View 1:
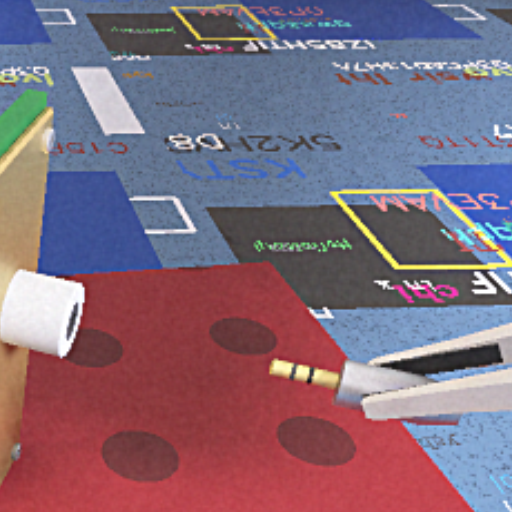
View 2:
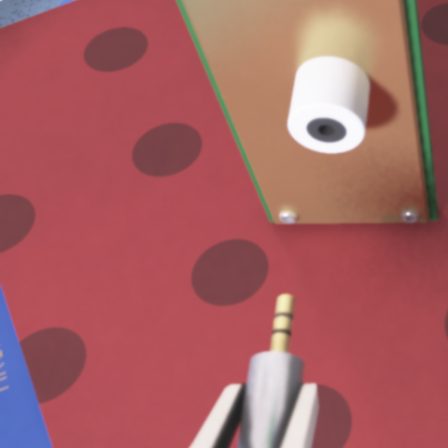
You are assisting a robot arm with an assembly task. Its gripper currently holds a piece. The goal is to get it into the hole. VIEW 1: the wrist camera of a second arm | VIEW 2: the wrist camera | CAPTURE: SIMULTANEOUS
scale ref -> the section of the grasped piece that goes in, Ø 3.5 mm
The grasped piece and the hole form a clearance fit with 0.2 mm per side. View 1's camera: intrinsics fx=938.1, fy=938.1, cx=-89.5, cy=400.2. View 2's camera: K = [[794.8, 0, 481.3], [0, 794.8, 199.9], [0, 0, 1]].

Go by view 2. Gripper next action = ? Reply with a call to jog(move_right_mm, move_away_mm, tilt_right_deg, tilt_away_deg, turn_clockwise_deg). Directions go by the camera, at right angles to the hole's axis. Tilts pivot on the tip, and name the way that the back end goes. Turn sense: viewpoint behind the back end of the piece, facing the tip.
jog(3.3, 1.9, -1, 1, 0)
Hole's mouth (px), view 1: (72, 320)
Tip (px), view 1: (270, 366)
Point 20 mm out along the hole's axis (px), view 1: (156, 341)
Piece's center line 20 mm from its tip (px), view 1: (369, 388)
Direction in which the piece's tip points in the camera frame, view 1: [-0.92, -0.25, 0.31]
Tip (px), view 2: (286, 297)
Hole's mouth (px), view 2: (326, 130)
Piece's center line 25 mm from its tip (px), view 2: (270, 419)
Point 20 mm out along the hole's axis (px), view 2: (316, 200)
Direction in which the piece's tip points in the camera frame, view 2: [-0.02, -0.82, 0.58]
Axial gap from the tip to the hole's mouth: 45 mm
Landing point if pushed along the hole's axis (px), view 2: (313, 123)
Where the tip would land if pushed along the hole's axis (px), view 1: (70, 317)

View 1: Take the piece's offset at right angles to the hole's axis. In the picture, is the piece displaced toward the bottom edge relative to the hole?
No

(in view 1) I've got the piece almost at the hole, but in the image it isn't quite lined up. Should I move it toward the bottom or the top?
bottom

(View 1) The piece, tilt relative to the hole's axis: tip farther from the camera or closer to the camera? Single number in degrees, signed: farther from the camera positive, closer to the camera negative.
0
